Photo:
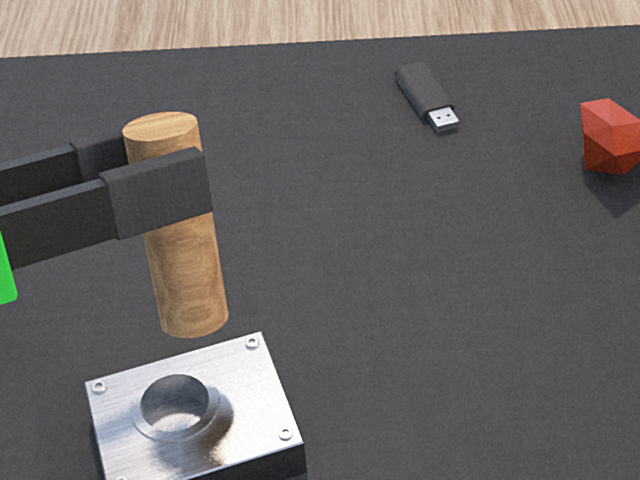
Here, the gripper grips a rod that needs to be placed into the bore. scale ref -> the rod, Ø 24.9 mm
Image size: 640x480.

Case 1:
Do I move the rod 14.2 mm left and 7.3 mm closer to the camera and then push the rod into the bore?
Not yet. Tilt the rod's top 18° closer to the camera, pivoting on its lower end. Then make that move, and slide it straight in.
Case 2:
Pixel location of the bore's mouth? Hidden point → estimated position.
[174, 401]
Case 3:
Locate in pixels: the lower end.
[194, 319]
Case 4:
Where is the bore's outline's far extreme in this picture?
[168, 375]
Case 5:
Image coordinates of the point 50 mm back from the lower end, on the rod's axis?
[172, 197]
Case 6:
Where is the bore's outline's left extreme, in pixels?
[140, 410]
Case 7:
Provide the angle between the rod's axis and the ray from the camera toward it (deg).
58°
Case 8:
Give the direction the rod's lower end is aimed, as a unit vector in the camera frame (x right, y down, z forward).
[0.09, 0.88, 0.47]
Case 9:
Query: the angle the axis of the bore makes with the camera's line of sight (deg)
36°
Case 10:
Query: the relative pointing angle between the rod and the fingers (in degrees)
90°
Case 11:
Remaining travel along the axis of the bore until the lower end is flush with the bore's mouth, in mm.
36.7 mm
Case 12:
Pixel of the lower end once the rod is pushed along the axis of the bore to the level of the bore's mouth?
[207, 378]
